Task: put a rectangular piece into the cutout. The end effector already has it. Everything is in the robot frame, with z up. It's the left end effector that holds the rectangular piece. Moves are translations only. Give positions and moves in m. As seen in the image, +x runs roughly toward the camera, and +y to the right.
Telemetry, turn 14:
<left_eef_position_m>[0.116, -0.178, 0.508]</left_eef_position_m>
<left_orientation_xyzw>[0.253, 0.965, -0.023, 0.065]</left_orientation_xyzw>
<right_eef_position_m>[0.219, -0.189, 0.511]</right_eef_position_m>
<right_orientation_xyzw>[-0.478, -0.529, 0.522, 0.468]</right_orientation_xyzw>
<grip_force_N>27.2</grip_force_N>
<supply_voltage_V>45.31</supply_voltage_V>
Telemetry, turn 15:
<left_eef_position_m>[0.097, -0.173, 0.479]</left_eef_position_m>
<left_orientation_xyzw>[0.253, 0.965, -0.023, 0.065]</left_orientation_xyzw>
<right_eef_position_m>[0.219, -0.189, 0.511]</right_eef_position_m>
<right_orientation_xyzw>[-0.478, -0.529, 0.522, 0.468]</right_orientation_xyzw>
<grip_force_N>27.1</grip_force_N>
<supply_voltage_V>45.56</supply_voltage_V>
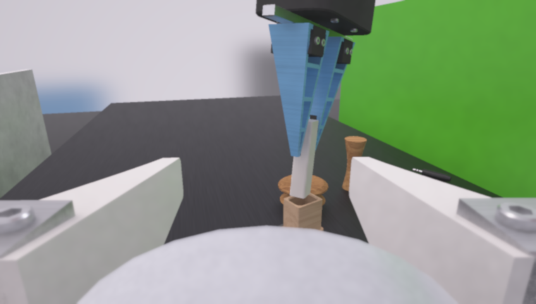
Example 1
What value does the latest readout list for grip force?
27.1 N

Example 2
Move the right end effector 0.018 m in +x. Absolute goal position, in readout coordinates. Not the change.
[0.237, -0.189, 0.511]
